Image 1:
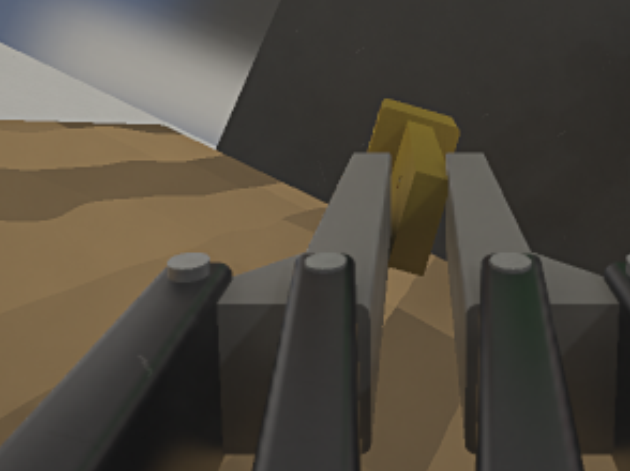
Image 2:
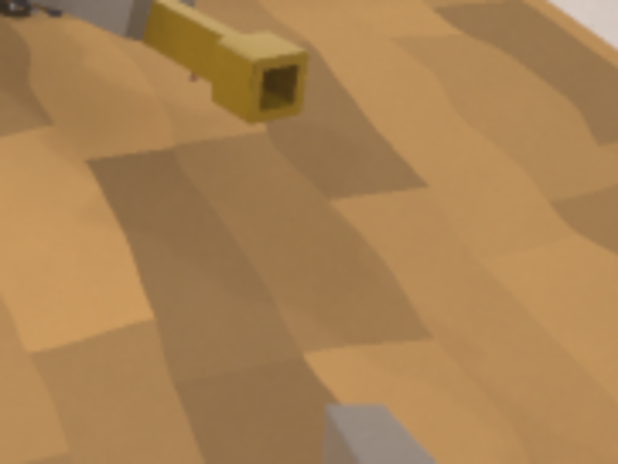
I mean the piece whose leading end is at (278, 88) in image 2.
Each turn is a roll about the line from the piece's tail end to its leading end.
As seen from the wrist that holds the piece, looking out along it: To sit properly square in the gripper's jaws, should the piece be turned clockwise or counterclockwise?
Counterclockwise
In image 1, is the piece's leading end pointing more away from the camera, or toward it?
Away
